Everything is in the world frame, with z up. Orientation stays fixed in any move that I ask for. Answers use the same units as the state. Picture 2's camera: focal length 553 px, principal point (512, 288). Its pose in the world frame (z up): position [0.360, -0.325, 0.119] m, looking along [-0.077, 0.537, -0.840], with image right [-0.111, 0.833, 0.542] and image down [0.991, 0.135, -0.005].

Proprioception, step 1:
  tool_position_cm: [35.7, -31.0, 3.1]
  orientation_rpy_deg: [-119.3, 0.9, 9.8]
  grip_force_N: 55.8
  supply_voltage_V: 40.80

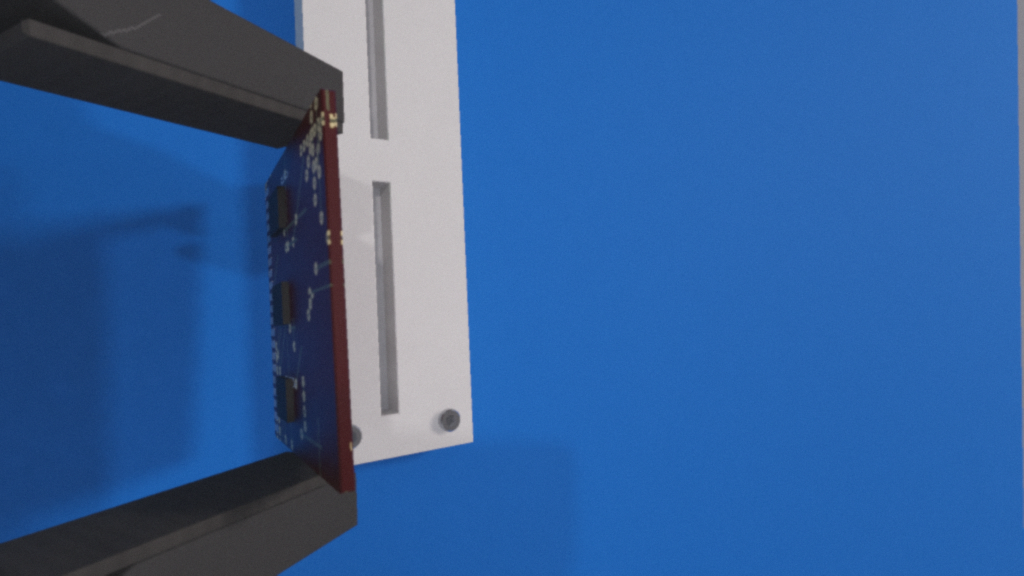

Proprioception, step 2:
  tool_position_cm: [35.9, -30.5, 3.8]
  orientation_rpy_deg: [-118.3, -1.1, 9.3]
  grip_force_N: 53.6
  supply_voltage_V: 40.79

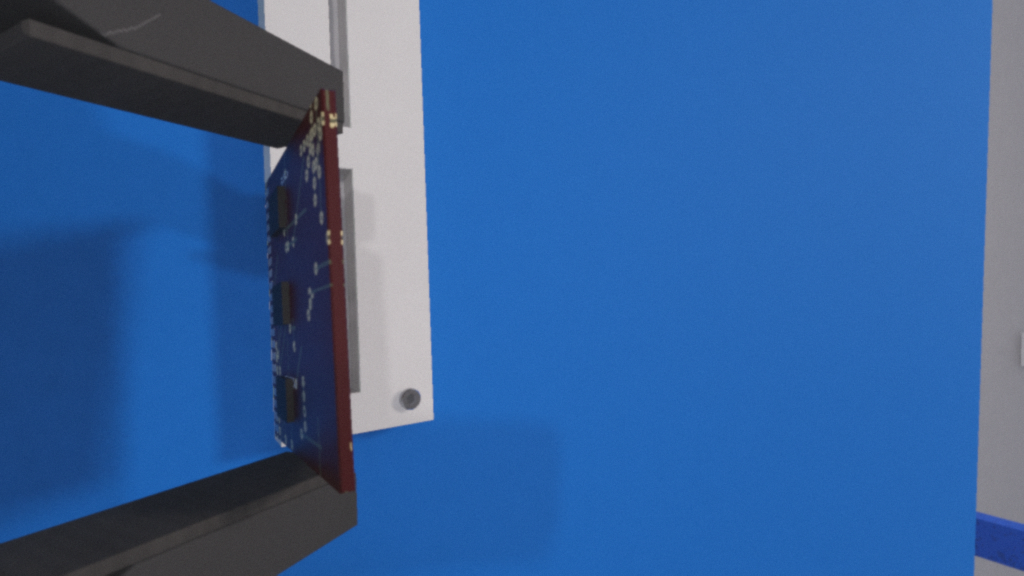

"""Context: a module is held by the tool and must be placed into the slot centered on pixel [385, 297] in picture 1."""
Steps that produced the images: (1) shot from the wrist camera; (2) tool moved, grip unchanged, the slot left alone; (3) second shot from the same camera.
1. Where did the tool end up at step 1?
[35.7, -31.0, 3.1]
